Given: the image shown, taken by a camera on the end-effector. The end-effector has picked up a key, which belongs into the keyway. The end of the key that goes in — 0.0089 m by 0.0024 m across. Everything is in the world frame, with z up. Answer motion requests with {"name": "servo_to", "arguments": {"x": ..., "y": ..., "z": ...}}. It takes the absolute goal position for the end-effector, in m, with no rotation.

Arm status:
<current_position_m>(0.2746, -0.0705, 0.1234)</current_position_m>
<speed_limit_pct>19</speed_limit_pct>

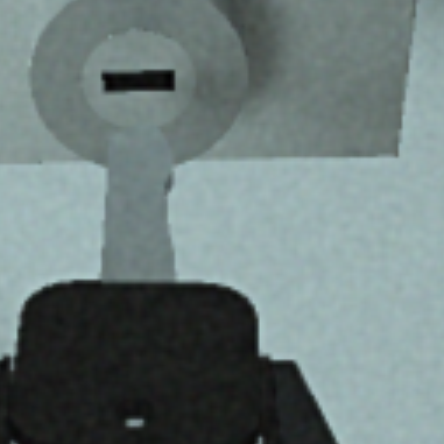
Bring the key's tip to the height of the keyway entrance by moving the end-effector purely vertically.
{"name": "servo_to", "arguments": {"x": 0.2746, "y": -0.0705, "z": 0.1113}}

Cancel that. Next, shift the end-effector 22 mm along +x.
{"name": "servo_to", "arguments": {"x": 0.2966, "y": -0.0705, "z": 0.1234}}
